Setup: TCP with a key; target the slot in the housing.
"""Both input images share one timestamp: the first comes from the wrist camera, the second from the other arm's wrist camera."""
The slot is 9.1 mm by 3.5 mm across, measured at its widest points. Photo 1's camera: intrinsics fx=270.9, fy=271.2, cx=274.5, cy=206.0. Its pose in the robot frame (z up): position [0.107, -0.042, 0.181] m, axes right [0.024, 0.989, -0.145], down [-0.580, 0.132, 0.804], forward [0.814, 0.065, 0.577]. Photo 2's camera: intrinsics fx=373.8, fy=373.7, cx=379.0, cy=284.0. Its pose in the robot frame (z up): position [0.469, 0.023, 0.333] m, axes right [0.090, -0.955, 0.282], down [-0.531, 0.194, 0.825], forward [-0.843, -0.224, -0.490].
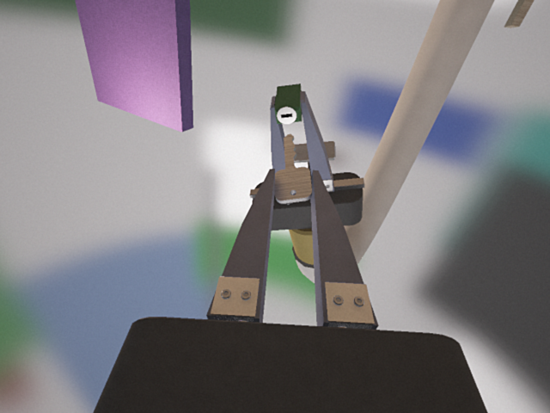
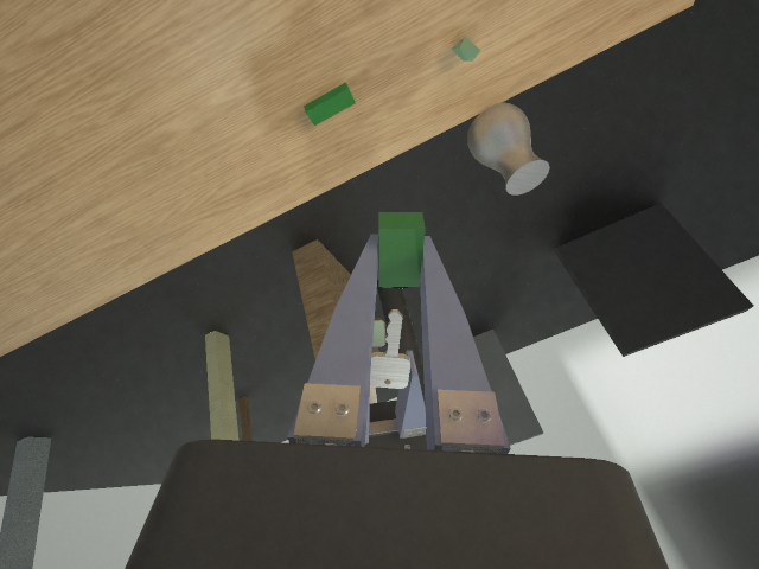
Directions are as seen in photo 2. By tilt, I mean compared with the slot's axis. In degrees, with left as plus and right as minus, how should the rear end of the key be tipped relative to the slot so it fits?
-3°
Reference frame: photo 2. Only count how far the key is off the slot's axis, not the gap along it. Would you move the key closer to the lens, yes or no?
No
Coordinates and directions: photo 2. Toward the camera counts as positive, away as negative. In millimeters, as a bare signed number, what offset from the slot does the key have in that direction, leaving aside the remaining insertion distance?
4.7
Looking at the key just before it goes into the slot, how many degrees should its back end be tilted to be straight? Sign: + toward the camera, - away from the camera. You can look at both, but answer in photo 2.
-11°
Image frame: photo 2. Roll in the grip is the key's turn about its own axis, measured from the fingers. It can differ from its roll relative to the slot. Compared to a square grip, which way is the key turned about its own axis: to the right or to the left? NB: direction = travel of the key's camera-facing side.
Left
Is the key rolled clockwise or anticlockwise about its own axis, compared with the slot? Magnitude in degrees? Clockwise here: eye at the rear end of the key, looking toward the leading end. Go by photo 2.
4° anticlockwise
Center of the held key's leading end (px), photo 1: (289, 135)
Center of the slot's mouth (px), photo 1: (286, 115)
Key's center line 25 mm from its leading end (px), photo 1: (291, 163)
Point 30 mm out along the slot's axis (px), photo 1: (285, 141)
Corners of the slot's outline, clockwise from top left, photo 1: (280, 114), (292, 113), (292, 117), (281, 118)
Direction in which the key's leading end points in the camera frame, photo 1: [-0.03, -0.88, 0.47]
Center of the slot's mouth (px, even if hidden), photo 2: (400, 279)
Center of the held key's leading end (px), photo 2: (395, 310)
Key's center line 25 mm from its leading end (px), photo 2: (391, 347)
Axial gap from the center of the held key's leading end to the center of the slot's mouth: 17.9 mm
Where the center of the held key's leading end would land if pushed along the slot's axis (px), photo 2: (396, 285)
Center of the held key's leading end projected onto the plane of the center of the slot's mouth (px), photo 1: (290, 120)
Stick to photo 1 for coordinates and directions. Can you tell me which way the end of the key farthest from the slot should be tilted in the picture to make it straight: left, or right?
Left
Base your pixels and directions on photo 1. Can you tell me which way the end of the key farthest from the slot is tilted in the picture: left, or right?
Right
